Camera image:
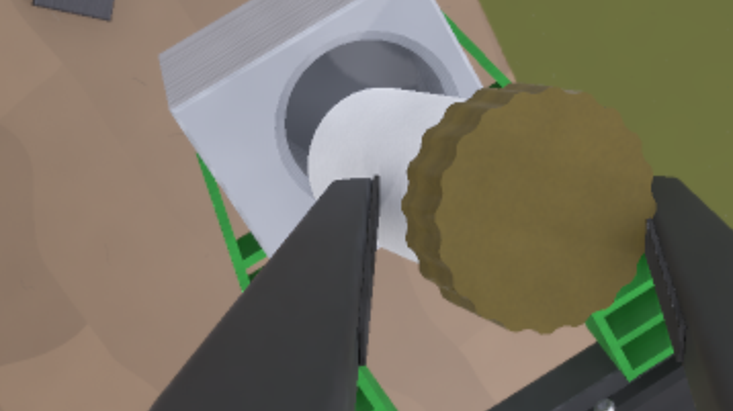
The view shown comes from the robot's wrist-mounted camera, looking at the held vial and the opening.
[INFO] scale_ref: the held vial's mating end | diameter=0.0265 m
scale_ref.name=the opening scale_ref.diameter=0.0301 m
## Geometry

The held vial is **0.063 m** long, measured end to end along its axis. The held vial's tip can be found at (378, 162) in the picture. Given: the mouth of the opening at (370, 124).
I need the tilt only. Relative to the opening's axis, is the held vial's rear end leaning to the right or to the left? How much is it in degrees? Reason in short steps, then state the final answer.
Tip at (378, 162)
50 mm back along its center line: (507, 199)
If it were straight, that would be at (449, 269)
The difference has a component of 61.2 px to the right
At about 6.88 px/mm, that's 61.2 / 6.88 = 8.9 mm
Its rear end leans asin(8.9 / 50) = 10° that way, so its tip points to the left
Answer: 10° right
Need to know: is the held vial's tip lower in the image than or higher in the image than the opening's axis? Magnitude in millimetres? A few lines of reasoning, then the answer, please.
Tip at (378, 162), opening at (370, 124)
Gap along the axis ≈ 8.0 mm
Pushed straight in, it lands at (370, 149)
Its miss has a component of 25.6 px toward the bottom of the picture
Scale that way ≈ 5.31 px/mm
Offset = 25.6 / 5.31 = 4.8 mm
Answer: 4.8 mm lower
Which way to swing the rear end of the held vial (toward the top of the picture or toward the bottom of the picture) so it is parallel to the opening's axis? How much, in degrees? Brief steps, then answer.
Tip at (378, 162)
50 mm back along its center line: (507, 199)
If it were straight, that would be at (449, 269)
The difference has a component of 59.4 px toward the top of the picture
At about 6.62 px/mm, that's 59.4 / 6.62 = 9.0 mm
Its rear end leans asin(9.0 / 50) = 10° that way, so its tip points toward the bottom of the picture
Answer: 10° down
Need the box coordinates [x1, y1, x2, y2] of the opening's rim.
[286, 42, 450, 202]
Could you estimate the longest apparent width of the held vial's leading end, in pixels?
136
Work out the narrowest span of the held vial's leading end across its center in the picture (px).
126
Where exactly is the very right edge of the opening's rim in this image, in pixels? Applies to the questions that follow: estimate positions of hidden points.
(451, 117)
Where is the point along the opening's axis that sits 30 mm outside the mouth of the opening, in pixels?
(406, 175)
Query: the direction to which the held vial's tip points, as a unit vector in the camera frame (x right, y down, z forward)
[-0.43, -0.12, 0.89]
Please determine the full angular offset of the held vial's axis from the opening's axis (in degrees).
15
